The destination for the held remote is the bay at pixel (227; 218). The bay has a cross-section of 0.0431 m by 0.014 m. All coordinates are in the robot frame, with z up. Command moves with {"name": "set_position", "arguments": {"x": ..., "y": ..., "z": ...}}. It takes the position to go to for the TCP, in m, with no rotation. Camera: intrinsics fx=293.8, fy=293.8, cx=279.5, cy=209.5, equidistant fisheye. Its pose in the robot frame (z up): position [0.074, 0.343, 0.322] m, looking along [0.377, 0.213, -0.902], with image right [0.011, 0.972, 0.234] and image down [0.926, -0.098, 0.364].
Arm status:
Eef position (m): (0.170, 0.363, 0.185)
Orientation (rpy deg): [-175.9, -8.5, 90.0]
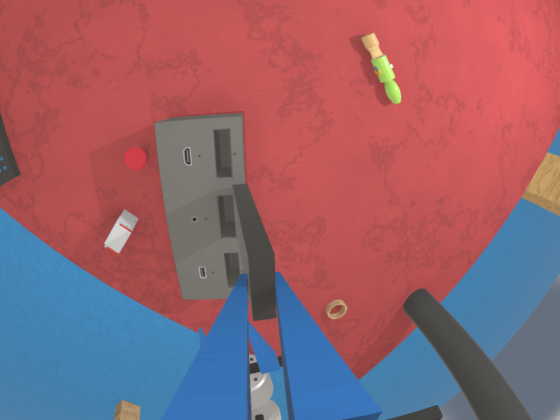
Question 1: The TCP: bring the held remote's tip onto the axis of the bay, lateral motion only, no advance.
{"name": "set_position", "arguments": {"x": 0.183, "y": 0.349, "z": 0.183}}
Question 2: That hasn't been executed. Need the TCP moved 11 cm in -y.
{"name": "set_position", "arguments": {"x": 0.170, "y": 0.253, "z": 0.185}}
